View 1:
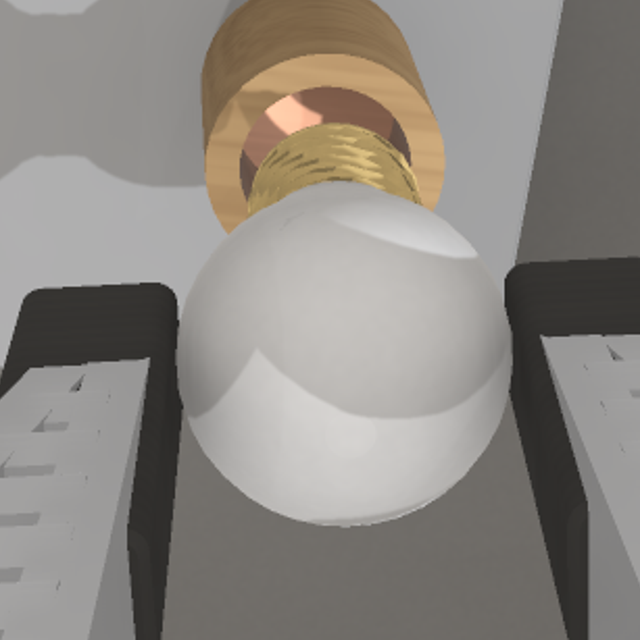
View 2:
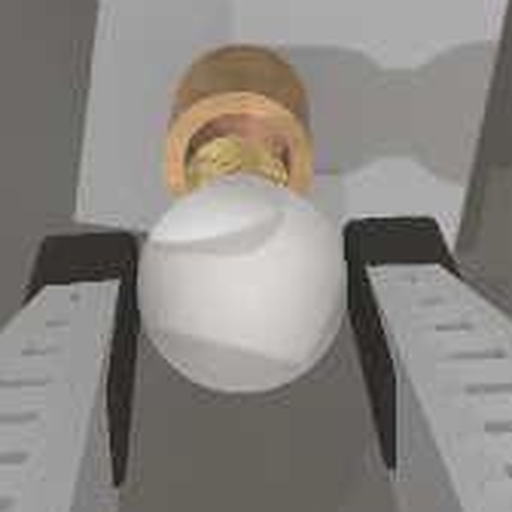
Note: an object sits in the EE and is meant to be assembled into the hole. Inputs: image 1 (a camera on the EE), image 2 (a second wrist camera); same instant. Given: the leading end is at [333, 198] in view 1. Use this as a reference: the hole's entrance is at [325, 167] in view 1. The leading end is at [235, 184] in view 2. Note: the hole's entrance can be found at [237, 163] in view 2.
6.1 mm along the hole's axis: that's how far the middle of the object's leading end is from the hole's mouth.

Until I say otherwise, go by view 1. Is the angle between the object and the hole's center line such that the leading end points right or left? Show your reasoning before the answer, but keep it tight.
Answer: Leading end at [333, 198]
30 mm back along its center line: [348, 397]
If it were straight, that would be at [374, 395]
The difference has a component of 26.7 px left
At about 18.0 px/mm, that's 26.7 / 18.0 = 1.5 mm
Its back end leans asin(1.5 / 30) = 3° that way, so its leading end points right
So: right

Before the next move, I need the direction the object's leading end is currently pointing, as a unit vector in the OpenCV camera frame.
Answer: [-0.07, -0.32, 0.95]

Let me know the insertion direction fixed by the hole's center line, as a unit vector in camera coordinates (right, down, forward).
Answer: [-0.12, -0.31, 0.94]

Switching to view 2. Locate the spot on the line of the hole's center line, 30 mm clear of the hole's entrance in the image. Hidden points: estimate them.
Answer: [230, 281]

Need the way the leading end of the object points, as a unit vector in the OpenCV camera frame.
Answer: [-0.07, -0.32, 0.95]

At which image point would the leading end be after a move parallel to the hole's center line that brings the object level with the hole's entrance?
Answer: [236, 164]

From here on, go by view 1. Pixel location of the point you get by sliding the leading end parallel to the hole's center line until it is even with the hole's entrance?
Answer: [327, 167]
